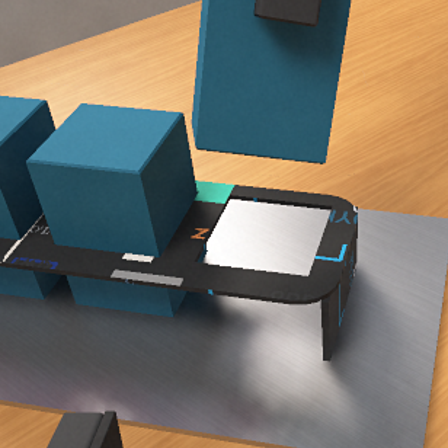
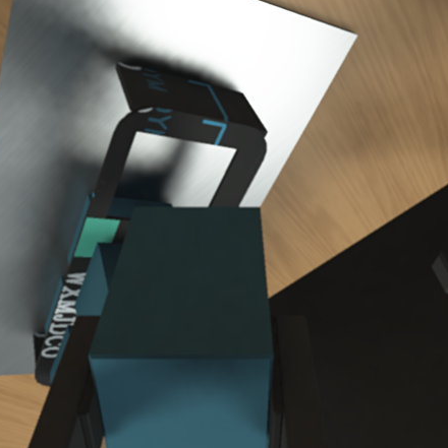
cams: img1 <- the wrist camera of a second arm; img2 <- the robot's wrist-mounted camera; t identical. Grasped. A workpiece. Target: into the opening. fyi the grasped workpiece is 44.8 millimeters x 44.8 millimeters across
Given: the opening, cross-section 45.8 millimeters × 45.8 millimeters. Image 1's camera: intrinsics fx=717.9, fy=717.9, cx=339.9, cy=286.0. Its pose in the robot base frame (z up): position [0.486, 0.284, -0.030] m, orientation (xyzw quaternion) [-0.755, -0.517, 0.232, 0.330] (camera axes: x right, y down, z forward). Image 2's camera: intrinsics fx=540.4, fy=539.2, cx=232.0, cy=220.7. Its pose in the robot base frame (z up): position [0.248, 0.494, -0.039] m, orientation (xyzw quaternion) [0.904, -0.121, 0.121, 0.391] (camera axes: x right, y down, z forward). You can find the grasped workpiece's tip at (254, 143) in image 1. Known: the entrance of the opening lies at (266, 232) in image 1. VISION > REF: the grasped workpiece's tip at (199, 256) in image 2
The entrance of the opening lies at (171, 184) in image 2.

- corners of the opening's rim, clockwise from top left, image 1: (229, 195), (332, 206), (308, 276), (194, 261)
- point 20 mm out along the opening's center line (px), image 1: (262, 192)
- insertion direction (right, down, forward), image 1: [0.01, 0.74, 0.67]
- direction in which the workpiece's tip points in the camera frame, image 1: [-0.16, 0.92, 0.36]
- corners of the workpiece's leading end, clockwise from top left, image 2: (137, 207), (257, 207), (255, 300), (147, 300)
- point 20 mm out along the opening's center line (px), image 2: (183, 215)
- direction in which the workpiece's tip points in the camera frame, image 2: [0.00, -0.52, 0.86]
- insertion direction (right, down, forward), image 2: [-0.31, -0.68, 0.66]
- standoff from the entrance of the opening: 42.1 mm
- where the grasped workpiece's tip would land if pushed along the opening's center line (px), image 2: (172, 186)
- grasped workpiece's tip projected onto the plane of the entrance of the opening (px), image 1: (263, 233)
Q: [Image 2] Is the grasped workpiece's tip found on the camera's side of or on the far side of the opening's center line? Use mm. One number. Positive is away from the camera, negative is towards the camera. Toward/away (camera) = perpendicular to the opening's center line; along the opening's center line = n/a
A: 1.1
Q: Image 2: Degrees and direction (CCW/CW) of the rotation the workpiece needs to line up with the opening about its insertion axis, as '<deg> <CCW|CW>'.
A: 22 CW
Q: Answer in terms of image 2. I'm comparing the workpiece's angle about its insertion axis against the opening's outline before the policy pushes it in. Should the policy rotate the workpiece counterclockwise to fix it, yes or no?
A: No.
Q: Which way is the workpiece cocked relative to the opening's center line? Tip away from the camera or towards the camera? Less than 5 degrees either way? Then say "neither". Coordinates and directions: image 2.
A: away
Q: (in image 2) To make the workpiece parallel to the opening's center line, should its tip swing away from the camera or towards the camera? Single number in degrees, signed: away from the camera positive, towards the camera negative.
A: -18
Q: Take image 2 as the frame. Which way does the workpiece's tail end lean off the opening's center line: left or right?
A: left
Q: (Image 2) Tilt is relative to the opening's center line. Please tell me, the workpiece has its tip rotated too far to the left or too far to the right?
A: Too far to the right.
